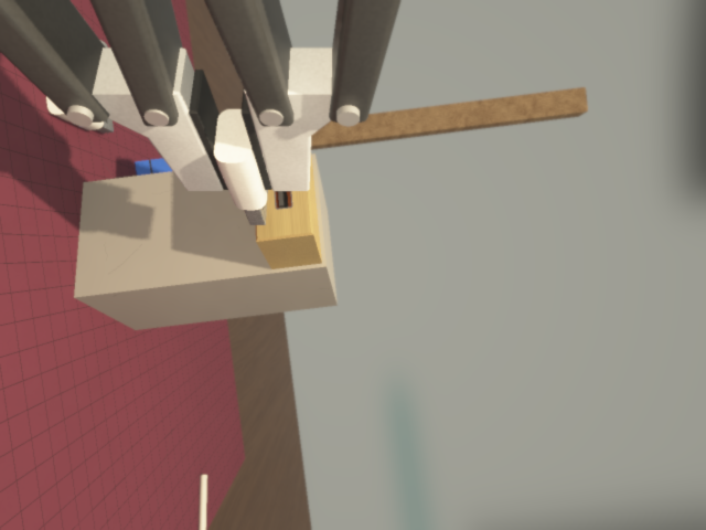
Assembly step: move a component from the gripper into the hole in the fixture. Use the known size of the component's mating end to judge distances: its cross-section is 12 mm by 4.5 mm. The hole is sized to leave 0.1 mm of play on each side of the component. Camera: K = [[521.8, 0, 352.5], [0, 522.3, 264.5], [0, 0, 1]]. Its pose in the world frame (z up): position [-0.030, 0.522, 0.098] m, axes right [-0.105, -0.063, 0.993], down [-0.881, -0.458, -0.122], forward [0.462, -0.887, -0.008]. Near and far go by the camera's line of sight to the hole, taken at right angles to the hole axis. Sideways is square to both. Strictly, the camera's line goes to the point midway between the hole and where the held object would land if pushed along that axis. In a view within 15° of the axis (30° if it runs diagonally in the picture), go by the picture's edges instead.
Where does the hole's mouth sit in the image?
[282, 190]
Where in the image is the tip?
[259, 207]
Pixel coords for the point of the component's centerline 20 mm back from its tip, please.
[246, 170]
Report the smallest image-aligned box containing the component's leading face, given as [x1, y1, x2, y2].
[249, 188, 268, 225]
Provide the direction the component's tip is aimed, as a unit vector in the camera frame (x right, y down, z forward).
[0.00, 0.37, 0.93]
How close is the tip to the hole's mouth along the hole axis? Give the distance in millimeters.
8.0 mm
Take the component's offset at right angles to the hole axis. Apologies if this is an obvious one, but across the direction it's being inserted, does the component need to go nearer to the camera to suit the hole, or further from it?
further
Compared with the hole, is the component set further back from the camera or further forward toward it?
Further forward
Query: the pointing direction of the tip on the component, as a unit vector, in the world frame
[0.11, -0.99, -0.06]
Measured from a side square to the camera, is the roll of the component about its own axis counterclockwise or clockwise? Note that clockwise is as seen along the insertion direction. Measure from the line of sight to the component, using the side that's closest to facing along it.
Clockwise
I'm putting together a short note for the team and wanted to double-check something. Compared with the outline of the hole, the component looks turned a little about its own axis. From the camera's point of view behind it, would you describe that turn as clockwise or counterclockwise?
Clockwise
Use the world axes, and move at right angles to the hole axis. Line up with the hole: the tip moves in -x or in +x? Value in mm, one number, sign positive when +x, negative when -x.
9.0
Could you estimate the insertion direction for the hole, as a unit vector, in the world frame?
[0.12, -0.99, 0.00]
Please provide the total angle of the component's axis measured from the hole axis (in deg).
3
